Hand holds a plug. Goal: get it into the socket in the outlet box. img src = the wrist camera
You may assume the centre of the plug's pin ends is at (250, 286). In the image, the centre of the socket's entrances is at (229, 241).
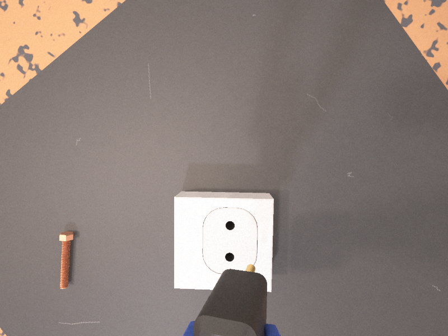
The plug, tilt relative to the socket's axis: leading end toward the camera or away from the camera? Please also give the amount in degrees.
away, 1°
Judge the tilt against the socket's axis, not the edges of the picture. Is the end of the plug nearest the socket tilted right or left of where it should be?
right
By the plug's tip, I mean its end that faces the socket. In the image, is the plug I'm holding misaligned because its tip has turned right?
Yes
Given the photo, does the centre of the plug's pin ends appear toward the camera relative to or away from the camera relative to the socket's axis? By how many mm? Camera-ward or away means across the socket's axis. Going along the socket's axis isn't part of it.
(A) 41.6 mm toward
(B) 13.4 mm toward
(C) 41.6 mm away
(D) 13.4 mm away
D
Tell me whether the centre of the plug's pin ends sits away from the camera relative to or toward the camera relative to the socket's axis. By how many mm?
away, 13.4 mm
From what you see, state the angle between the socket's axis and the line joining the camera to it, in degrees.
21°
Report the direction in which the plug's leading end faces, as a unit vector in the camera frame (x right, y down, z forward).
[0.26, -0.06, 0.96]
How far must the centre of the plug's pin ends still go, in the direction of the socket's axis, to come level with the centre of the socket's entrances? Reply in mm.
25.5 mm
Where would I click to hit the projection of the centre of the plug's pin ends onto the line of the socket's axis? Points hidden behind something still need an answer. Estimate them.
(228, 260)
